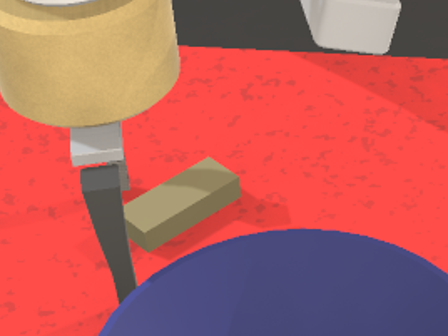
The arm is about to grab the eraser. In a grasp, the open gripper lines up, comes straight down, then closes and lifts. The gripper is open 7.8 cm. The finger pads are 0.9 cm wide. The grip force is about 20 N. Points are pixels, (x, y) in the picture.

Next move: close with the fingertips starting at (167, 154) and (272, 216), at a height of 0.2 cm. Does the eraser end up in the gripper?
Yes.
